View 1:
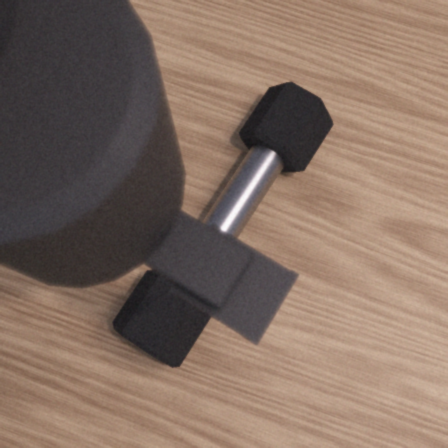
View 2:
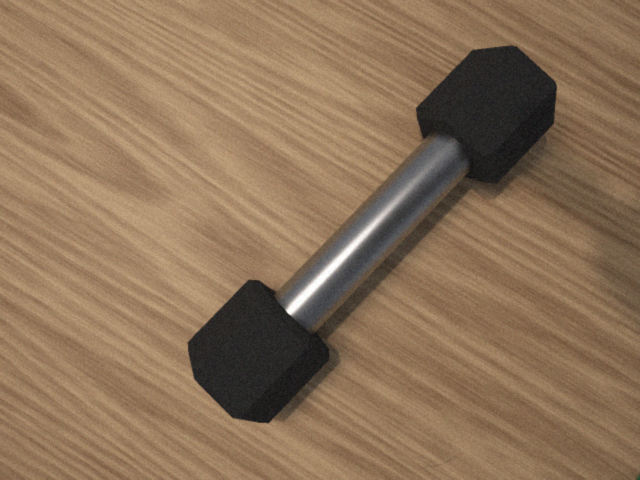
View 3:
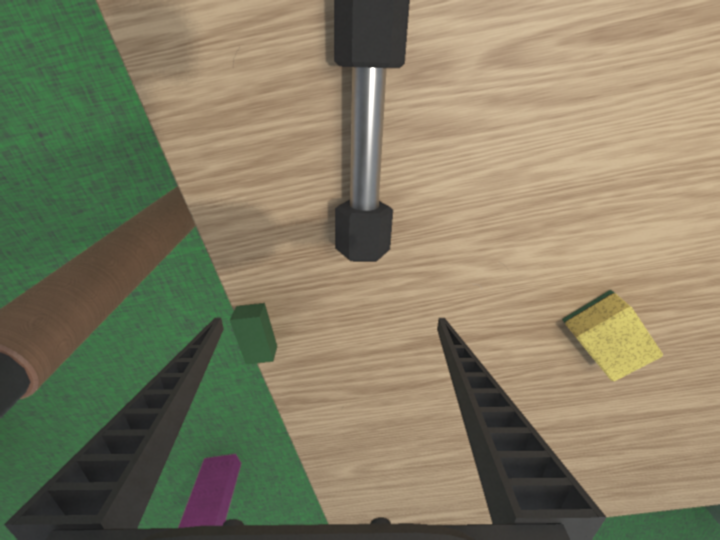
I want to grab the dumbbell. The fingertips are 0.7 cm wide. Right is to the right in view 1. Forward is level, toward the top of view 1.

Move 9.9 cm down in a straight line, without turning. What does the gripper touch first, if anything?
Nothing
